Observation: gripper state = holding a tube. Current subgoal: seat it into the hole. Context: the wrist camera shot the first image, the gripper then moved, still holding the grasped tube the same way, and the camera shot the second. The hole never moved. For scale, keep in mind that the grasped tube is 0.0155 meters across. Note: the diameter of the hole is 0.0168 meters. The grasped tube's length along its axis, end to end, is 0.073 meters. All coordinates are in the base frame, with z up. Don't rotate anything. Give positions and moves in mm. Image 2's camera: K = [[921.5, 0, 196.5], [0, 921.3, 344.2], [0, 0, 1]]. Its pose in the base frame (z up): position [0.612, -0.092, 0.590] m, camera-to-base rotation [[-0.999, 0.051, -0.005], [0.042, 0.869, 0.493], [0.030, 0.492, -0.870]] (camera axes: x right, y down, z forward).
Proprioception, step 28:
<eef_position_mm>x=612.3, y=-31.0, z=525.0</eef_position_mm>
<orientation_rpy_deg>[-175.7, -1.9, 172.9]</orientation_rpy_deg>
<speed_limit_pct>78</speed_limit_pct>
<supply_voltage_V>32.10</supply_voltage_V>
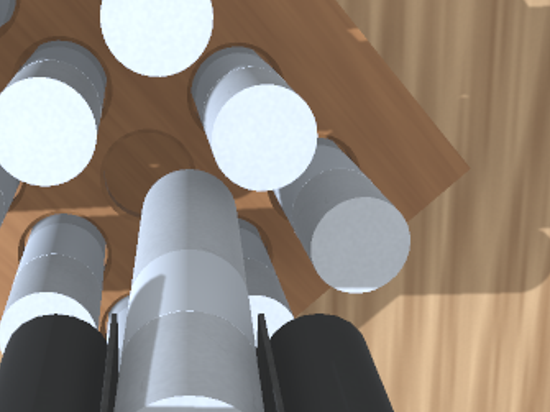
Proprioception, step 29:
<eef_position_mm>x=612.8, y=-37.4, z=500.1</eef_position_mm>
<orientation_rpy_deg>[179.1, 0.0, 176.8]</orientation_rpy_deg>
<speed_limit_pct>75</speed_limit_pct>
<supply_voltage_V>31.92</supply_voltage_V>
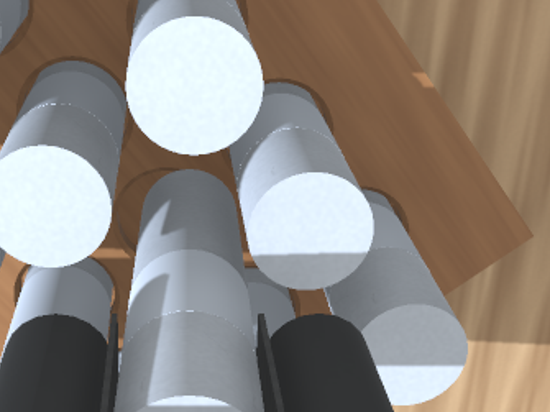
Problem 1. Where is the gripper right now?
x=612.8, y=-37.4, z=500.1
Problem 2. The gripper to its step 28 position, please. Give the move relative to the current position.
x=-0.5, y=6.4, z=24.9
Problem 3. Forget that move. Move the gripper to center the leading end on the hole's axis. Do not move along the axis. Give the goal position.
x=616.6, y=-35.7, z=500.1
